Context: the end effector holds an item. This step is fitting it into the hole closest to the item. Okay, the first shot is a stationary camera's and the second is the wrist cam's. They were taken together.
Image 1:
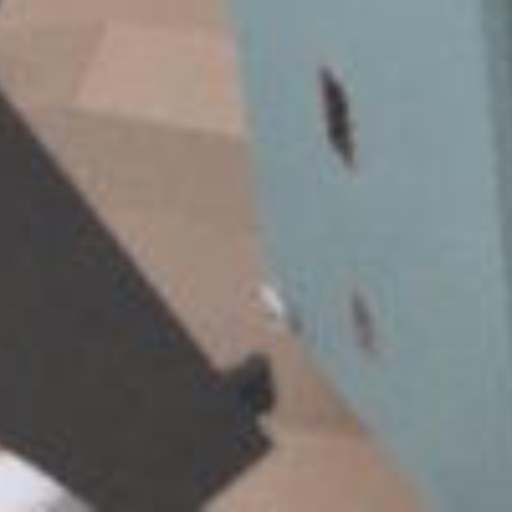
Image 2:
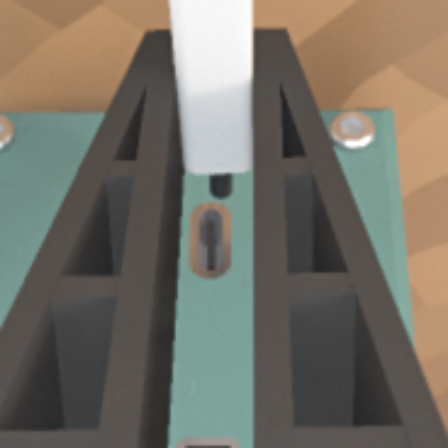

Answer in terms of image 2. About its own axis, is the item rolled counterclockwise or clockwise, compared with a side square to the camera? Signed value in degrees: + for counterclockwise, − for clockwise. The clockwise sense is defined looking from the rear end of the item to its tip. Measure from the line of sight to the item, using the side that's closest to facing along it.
-3
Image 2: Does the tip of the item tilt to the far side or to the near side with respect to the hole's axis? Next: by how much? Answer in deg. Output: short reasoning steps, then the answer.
Tip at (221,170)
20 mm back along its center line: (214,48)
If it were straight, that would be at (217,48)
The difference has a component of 0.2 px to the far side
At about 7.36 px/mm, that's 0.2 / 7.36 = 0.0 mm
Its rear end leans asin(0.0 / 20) = 0° that way
Final answer: 0 deg
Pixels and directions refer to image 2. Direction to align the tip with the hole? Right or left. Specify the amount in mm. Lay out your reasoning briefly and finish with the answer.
Tip at (221,170), hole at (210,239)
Gap along the axis ≈ 9.8 mm
Pushed straight in, it lands at (222,222)
Its miss has a component of 13.1 px right
Scale that way ≈ 8.7 px/mm
Offset = 13.1 / 8.7 = 1.5 mm
Final answer: Left, 1.5 mm
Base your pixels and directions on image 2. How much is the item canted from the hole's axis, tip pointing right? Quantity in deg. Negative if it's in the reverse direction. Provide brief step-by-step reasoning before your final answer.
Tip at (221,170)
20 mm back along its center line: (214,48)
If it were straight, that would be at (217,48)
The difference has a component of 2.7 px left
At about 9.94 px/mm, that's 2.7 / 9.94 = 0.3 mm
Its rear end leans asin(0.3 / 20) = 1° that way, so its tip points right
Final answer: 1
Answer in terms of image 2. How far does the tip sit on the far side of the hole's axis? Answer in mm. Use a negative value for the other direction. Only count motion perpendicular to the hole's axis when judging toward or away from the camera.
2.4
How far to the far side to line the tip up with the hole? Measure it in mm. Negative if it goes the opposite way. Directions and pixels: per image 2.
-2.4
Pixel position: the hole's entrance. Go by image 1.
(363,324)
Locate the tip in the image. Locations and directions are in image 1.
(269,378)
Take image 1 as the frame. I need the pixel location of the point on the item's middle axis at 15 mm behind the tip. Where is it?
(133,455)
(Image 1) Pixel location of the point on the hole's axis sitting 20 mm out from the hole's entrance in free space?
(180,424)
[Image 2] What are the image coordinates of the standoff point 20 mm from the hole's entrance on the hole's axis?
(205,129)
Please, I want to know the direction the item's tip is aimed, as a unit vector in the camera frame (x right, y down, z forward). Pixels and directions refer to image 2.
[0.03, 0.66, 0.75]
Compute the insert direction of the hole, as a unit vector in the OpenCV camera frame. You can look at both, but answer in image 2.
[0.02, 0.65, 0.76]
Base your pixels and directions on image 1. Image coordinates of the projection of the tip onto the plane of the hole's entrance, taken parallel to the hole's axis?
(357,330)
